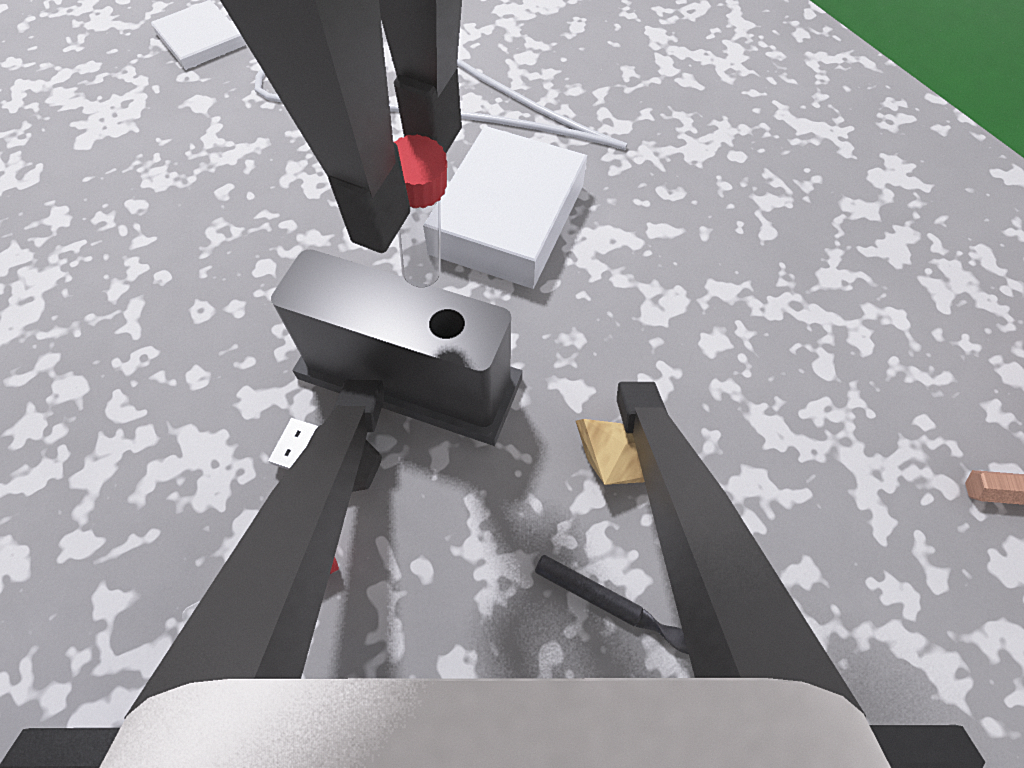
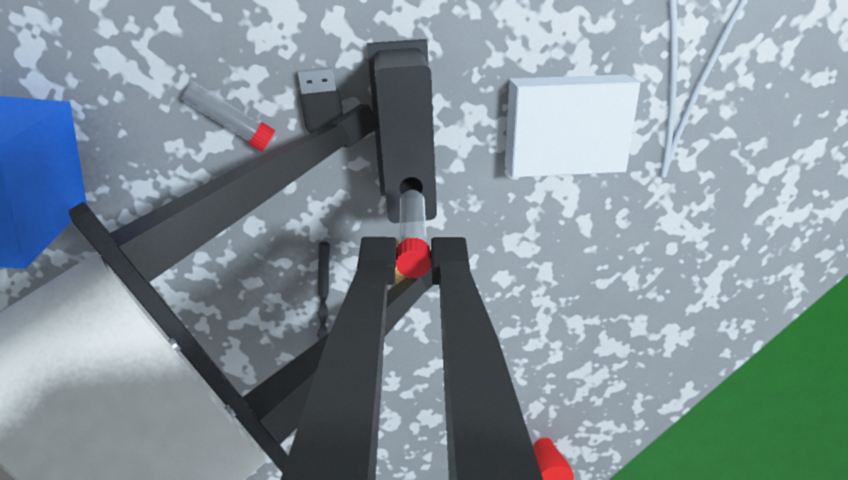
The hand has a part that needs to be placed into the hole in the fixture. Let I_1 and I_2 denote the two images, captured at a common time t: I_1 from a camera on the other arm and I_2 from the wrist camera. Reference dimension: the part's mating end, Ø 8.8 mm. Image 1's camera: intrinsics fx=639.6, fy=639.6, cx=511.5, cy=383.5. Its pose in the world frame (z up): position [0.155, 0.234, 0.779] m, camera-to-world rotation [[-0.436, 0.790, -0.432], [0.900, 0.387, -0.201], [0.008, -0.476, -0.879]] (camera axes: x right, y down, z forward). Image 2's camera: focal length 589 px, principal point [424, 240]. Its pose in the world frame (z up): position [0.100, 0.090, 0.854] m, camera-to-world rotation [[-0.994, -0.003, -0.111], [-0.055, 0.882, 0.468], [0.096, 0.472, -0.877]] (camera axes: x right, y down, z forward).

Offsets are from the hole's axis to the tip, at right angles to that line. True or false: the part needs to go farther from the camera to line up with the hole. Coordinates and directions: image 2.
True
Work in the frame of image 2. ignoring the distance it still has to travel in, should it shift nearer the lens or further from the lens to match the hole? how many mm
further from the lens, 4.2 mm
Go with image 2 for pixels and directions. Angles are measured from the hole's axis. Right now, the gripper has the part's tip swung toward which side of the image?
Right
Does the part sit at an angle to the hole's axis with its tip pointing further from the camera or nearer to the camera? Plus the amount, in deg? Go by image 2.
7° nearer
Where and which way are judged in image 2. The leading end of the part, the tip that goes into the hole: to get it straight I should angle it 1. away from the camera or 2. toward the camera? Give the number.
1
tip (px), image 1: [421, 272]
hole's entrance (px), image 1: [446, 323]
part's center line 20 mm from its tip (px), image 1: [418, 219]
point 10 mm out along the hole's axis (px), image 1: [443, 300]
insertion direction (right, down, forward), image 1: [-0.01, 0.48, 0.88]
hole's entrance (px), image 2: [411, 187]
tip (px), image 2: [412, 199]
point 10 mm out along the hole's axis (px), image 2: [413, 198]
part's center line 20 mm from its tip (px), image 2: [412, 232]
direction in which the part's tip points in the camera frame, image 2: [-0.03, -0.59, 0.81]
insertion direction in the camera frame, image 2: [-0.10, -0.47, 0.88]
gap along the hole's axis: 20.3 mm
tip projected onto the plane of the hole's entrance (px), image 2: [408, 178]
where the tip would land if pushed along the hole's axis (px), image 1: [430, 322]
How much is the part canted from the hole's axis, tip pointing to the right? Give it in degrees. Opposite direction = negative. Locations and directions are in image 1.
-4
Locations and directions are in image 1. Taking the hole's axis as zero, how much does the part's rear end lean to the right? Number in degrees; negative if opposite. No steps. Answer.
4
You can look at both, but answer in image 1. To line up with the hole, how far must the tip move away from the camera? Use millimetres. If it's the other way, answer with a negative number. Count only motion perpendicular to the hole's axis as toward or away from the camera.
-1.2
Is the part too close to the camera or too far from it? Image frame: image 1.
Too far
